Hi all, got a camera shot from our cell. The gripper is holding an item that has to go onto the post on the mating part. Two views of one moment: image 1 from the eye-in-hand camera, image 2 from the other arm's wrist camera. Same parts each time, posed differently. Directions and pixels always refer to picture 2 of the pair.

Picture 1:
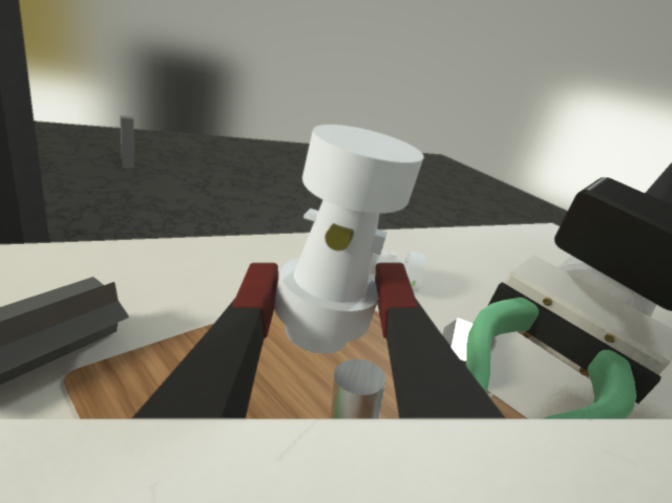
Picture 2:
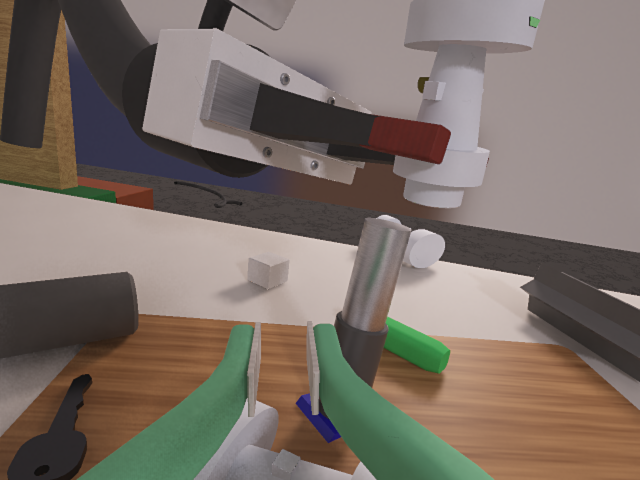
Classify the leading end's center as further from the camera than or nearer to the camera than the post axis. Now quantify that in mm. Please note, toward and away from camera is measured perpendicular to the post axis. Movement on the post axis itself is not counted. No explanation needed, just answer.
Further, 11.1 mm
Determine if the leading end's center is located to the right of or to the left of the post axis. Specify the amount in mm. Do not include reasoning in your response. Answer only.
Right, 13.2 mm
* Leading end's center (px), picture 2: (431, 200)

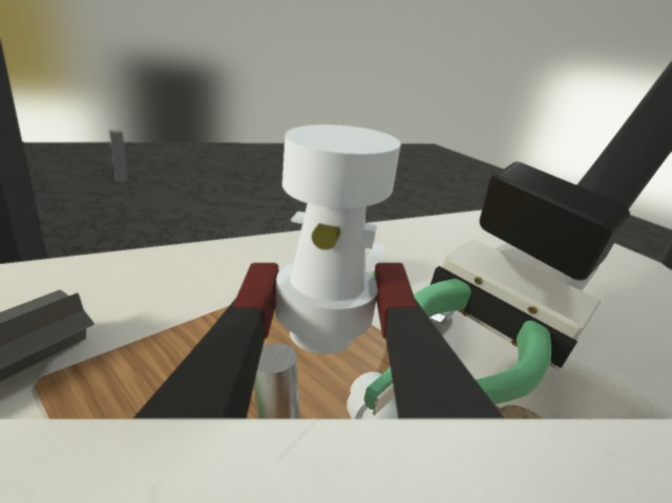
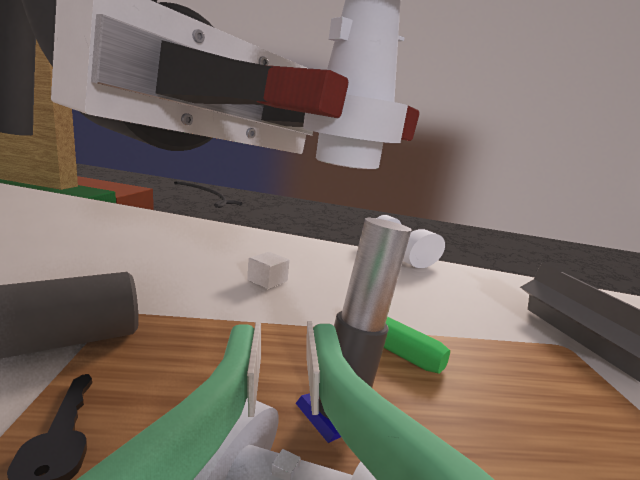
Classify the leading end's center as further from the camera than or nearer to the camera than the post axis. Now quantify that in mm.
Nearer, 9.9 mm
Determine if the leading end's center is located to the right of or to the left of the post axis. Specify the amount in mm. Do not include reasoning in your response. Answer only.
Left, 19.4 mm
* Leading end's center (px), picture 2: (347, 162)

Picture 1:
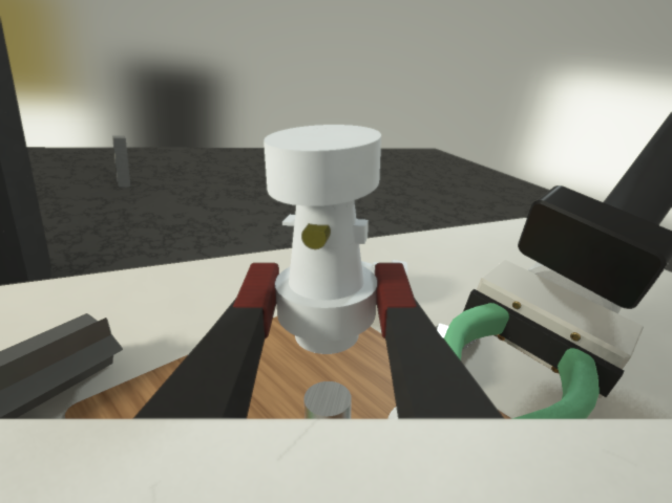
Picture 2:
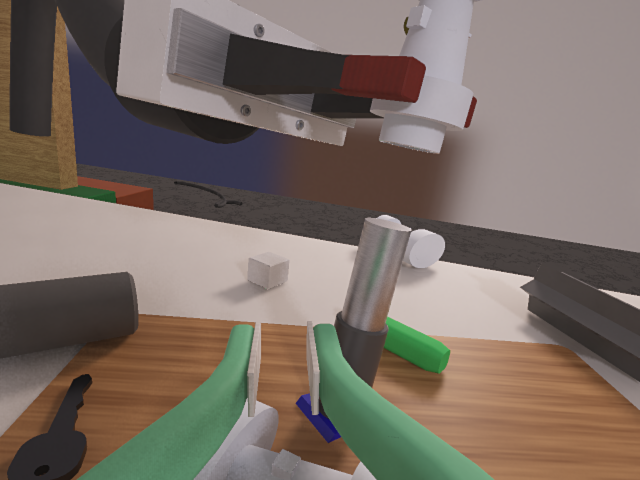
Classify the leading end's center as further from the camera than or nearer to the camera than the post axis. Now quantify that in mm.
0.0 mm
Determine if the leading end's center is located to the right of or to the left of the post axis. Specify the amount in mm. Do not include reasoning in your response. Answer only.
0.0 mm
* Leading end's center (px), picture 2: (408, 147)

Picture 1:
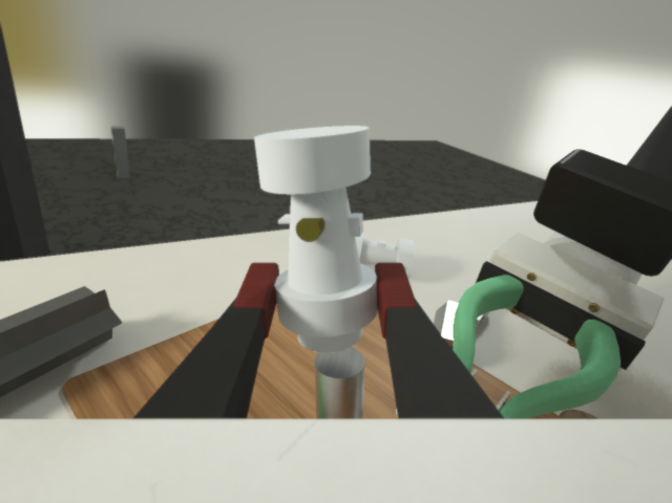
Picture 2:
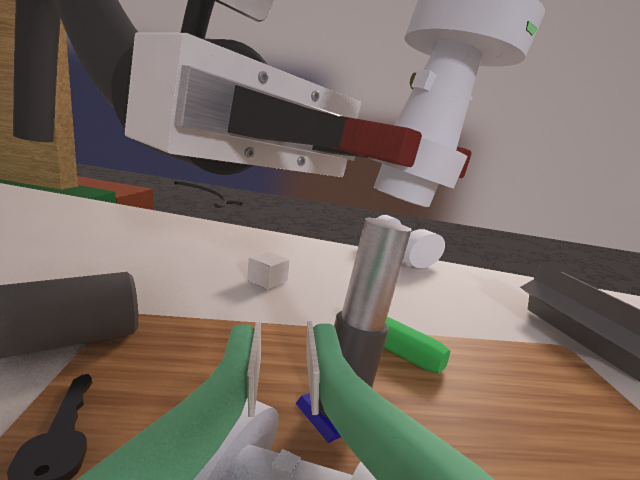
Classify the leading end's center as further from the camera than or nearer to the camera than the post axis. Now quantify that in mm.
Further, 2.7 mm
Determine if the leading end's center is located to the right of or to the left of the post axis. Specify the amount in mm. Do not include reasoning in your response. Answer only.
Right, 2.0 mm
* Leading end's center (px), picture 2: (401, 196)

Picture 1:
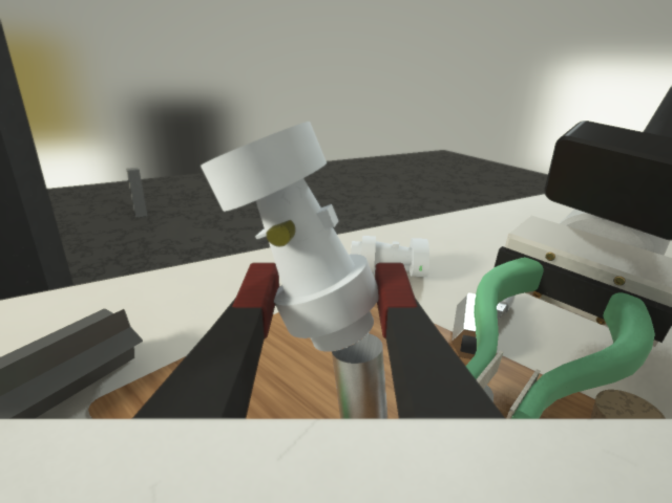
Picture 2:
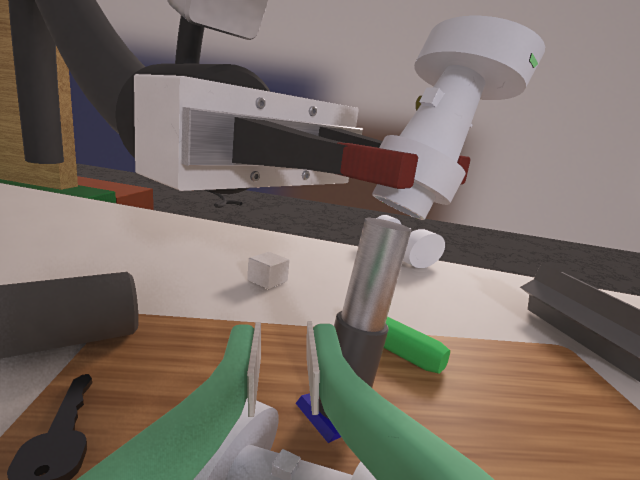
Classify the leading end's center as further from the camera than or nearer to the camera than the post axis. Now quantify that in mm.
Further, 3.4 mm
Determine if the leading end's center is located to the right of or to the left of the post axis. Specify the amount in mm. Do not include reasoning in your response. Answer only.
Right, 1.8 mm
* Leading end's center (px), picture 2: (397, 207)

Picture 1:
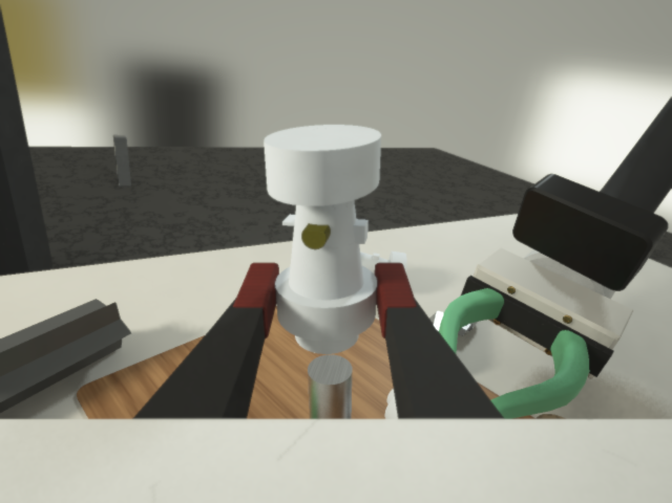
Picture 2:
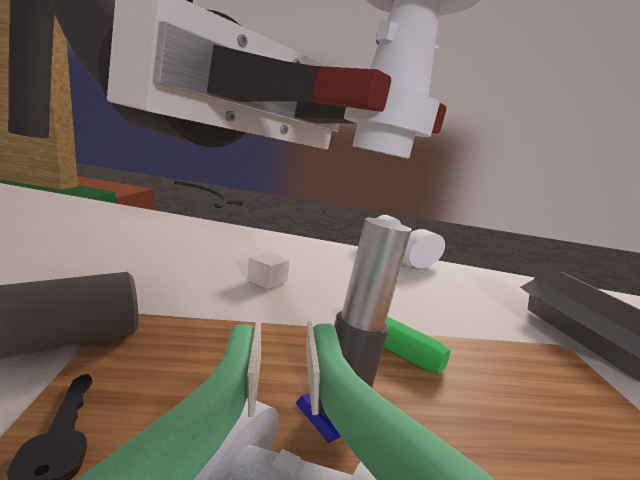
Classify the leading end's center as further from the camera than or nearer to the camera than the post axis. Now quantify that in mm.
Further, 6.7 mm
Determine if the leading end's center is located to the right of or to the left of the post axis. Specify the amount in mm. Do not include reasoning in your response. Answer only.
Left, 9.4 mm
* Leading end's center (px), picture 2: (380, 152)
